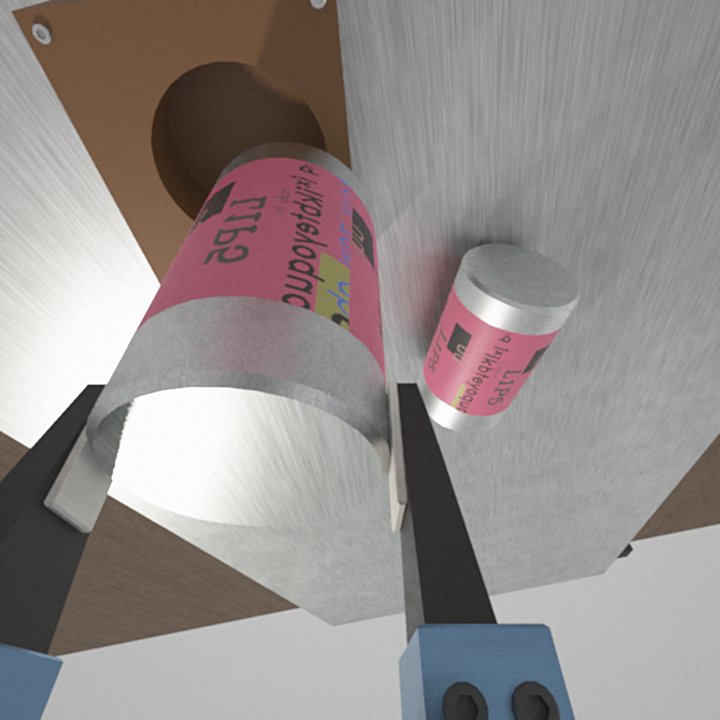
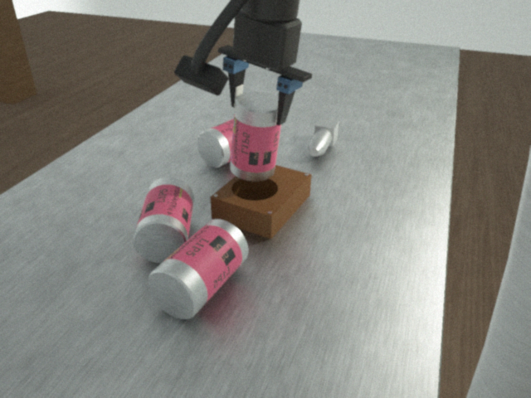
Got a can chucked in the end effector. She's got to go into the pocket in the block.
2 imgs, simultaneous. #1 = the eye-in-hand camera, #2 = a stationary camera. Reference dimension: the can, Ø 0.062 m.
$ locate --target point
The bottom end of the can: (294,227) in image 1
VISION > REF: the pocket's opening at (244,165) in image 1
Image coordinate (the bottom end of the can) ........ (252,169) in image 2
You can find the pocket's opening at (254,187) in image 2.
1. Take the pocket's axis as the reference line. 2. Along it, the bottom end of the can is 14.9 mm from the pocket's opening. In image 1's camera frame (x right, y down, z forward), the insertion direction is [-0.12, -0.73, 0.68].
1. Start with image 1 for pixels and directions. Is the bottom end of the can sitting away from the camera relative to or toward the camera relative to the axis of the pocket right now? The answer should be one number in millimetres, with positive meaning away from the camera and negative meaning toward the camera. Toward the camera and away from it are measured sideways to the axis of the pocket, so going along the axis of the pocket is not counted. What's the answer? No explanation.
13.9

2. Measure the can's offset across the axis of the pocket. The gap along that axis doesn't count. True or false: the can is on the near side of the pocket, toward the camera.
False

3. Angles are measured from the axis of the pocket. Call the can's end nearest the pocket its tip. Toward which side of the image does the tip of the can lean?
Right

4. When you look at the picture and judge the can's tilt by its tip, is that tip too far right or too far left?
The tip is too far right.

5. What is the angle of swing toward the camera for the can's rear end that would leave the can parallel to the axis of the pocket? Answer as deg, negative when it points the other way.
2

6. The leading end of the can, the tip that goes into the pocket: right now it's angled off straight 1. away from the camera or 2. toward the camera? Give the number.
2

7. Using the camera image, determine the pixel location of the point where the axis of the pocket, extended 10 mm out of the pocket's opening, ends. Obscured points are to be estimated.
(242,176)

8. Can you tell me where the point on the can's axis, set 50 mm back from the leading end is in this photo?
(278,310)

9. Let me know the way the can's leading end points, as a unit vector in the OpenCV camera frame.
[0.00, -0.74, 0.68]

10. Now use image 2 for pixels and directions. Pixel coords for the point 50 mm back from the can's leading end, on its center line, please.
(255,138)

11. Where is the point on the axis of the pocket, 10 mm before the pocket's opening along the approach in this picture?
(254,181)

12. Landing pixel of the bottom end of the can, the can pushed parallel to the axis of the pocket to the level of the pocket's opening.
(252,179)

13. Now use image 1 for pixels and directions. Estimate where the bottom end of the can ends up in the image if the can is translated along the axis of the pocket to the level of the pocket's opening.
(294,209)
